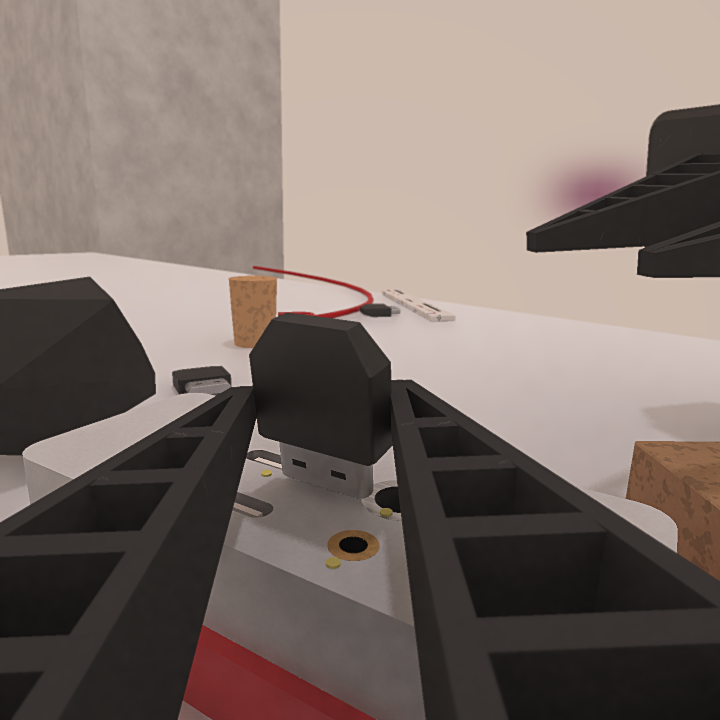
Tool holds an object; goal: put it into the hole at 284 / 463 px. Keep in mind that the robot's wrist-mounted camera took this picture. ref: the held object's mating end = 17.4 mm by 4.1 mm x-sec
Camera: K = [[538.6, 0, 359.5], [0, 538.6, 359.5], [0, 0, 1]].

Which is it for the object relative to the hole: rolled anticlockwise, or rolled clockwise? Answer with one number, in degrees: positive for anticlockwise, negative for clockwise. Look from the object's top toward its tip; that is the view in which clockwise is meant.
1

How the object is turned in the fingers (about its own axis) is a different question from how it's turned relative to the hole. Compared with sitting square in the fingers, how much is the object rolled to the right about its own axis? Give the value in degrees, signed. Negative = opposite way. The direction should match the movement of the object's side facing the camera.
-30

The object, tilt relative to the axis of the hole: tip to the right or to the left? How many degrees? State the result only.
Right, 4 deg

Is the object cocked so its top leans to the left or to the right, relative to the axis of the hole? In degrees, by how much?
Left, 4 deg

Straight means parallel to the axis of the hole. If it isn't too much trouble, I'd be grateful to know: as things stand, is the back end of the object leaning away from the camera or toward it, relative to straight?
Toward

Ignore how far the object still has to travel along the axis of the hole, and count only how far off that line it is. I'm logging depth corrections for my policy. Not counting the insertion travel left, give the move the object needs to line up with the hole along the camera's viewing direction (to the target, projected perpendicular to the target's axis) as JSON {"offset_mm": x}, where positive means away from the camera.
{"offset_mm": 11}
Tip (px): (326, 481)
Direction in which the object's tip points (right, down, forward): [0.04, 0.93, 0.37]
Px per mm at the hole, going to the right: 5.4
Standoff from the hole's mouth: 2 mm
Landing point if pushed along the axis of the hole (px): (326, 490)
